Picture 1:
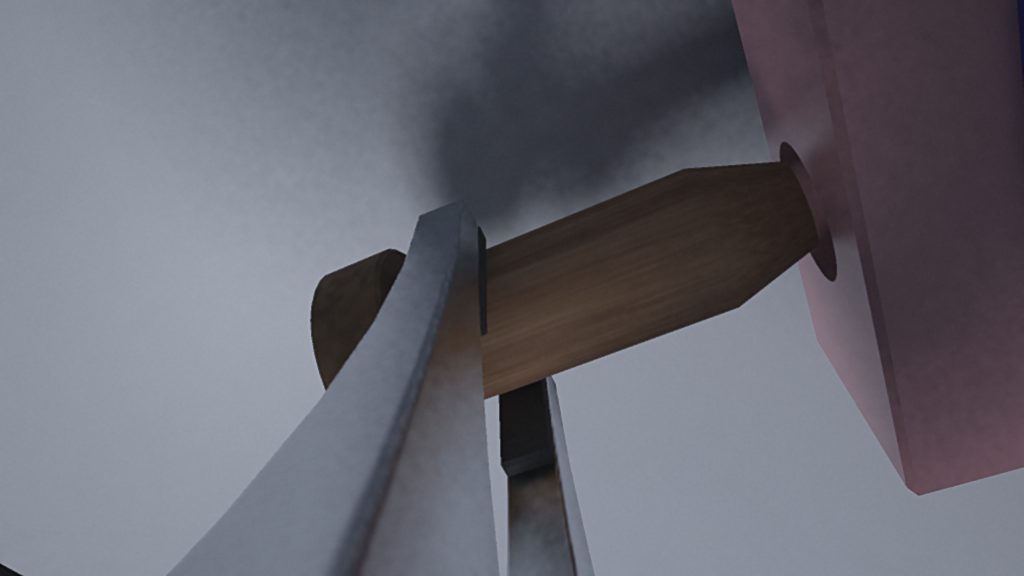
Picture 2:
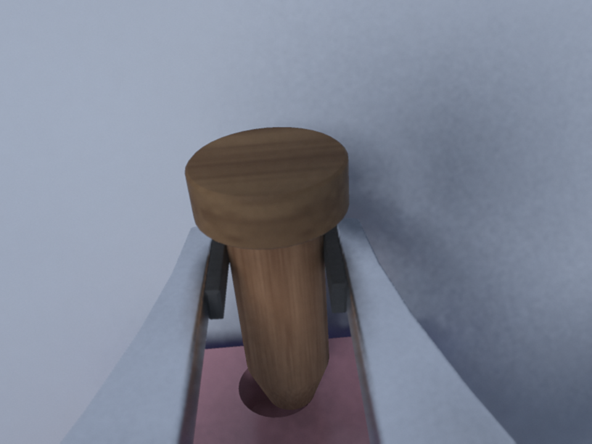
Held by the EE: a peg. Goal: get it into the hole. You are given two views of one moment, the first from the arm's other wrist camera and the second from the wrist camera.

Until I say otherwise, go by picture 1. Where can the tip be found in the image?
[799, 204]
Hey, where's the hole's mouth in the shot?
[807, 211]
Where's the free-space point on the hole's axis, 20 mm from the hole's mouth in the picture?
[643, 269]
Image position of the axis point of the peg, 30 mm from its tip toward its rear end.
[552, 298]
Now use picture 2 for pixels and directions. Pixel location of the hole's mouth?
[277, 385]
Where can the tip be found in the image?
[291, 390]
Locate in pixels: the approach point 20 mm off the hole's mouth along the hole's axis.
[272, 317]
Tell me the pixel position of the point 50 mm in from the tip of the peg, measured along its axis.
[269, 187]
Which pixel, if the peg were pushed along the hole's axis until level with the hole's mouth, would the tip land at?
[291, 393]
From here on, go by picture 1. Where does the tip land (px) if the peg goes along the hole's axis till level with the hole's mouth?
[810, 200]
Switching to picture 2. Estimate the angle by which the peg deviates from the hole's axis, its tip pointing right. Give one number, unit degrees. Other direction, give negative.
2.0
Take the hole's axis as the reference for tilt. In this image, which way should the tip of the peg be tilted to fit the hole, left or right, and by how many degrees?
Left, 2.0 degrees
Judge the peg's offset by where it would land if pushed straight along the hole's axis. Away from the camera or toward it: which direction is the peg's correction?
Away from the camera.
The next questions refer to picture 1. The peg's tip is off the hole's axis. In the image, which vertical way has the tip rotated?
Up
